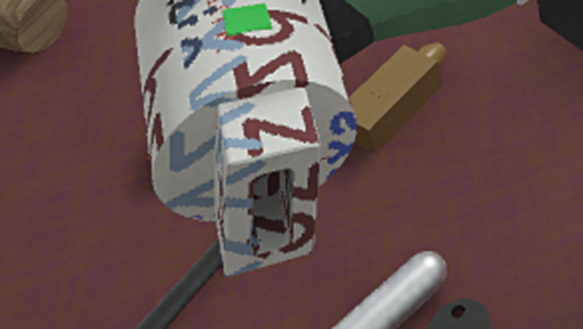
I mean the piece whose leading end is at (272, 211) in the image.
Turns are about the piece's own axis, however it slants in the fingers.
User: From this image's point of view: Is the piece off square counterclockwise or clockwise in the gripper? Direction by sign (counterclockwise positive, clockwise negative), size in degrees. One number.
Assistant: -14
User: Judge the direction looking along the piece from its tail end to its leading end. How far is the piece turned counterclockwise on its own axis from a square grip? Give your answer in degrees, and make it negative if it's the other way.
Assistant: 14
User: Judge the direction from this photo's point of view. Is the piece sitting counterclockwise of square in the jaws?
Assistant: no
